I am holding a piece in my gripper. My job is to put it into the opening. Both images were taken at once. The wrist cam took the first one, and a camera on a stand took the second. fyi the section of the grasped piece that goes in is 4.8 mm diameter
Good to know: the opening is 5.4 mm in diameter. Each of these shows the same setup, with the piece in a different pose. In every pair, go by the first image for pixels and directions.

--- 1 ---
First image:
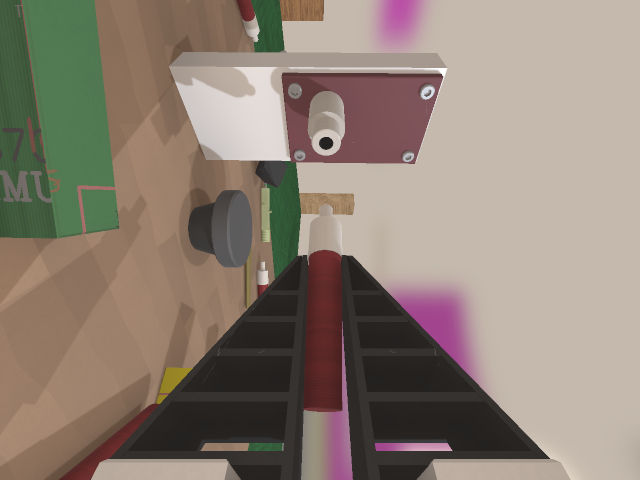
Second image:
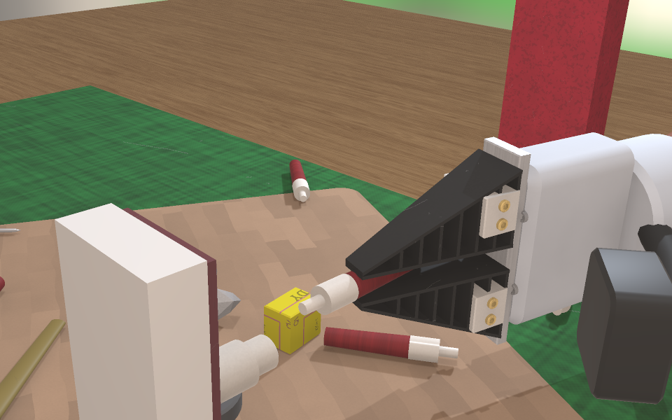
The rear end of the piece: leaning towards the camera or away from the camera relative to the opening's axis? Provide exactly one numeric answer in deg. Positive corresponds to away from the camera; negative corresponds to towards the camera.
0.0
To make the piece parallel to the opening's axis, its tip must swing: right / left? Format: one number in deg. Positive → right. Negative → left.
-0.1
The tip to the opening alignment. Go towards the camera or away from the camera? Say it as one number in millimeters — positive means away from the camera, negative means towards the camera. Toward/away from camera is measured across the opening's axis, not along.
-11

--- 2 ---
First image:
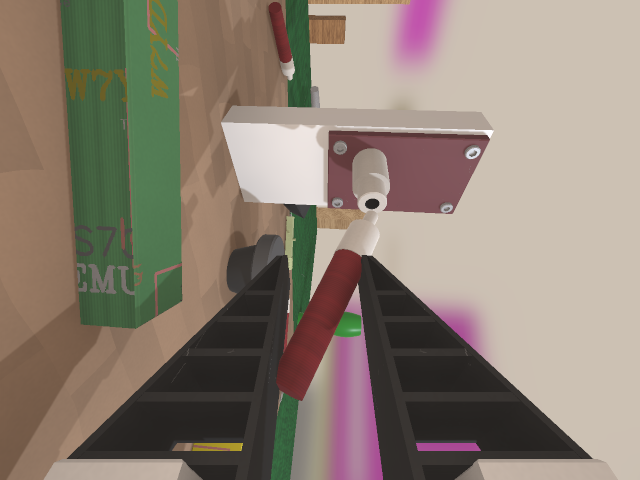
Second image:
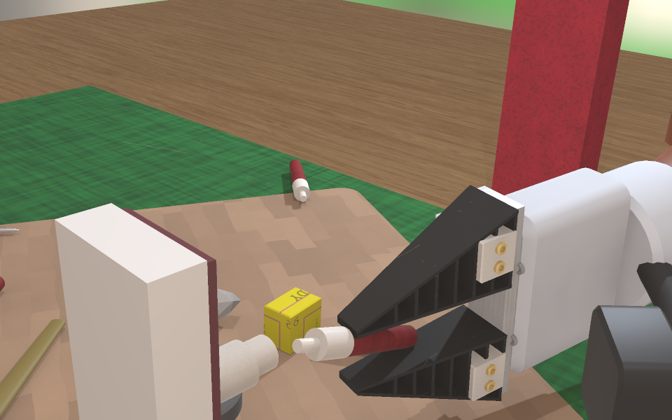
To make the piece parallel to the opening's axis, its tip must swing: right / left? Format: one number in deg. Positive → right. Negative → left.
-20.4
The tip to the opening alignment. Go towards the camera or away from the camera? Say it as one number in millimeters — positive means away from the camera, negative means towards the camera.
3

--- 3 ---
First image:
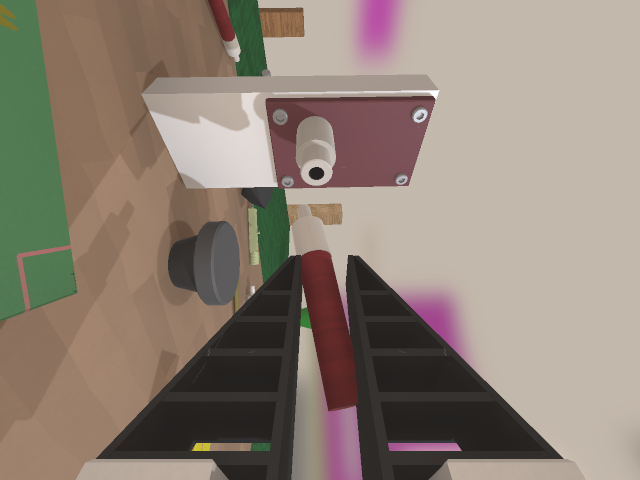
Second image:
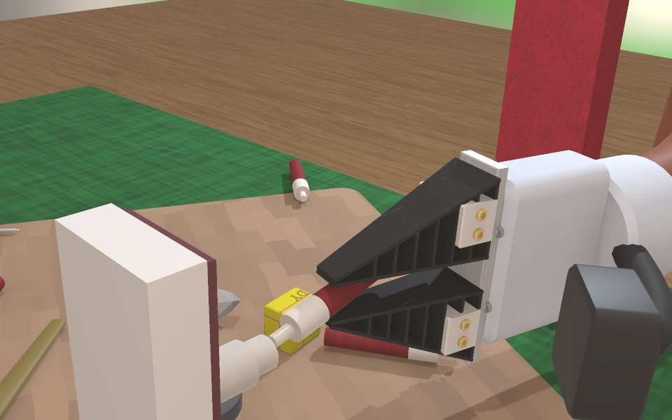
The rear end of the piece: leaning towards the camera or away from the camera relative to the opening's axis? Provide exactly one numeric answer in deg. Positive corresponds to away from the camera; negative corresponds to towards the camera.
2.7
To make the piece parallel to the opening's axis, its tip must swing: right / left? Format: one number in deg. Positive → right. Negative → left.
9.3
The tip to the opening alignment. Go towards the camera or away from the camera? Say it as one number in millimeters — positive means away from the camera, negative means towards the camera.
-9

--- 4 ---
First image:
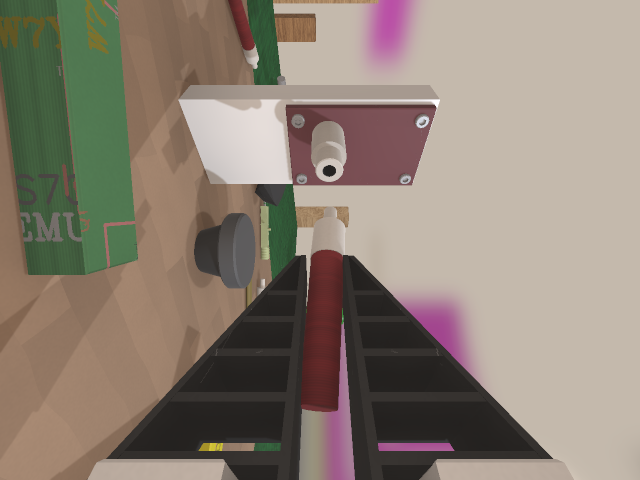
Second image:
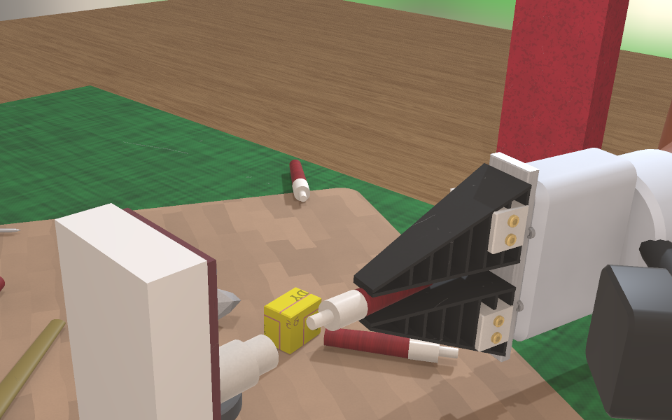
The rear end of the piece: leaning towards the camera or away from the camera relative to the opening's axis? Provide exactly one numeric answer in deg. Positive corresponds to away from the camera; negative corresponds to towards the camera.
-0.2
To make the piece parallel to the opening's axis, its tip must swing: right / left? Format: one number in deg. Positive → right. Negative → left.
-3.9
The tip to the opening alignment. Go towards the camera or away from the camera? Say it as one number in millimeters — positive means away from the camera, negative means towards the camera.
-3

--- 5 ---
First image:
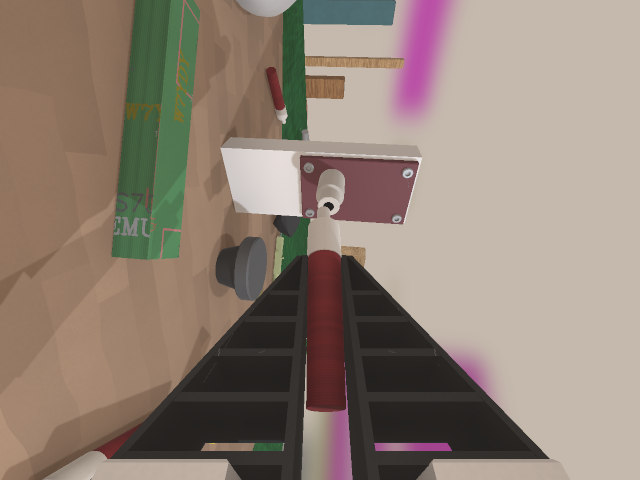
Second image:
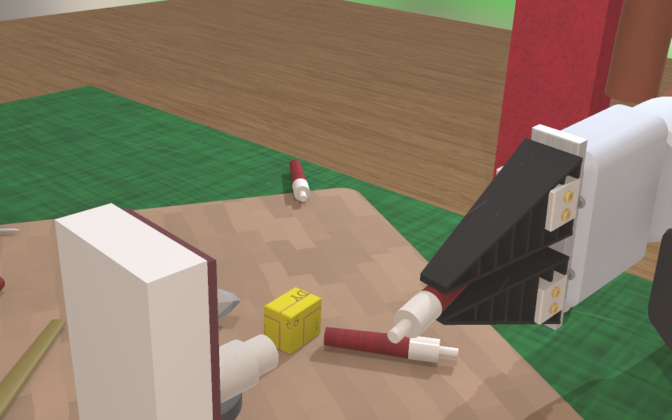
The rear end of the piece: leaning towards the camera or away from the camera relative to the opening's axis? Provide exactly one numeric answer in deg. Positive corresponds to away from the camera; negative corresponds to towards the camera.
7.8
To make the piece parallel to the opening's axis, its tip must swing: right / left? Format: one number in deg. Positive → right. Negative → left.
6.6
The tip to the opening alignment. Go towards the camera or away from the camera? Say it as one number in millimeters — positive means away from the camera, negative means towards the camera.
22
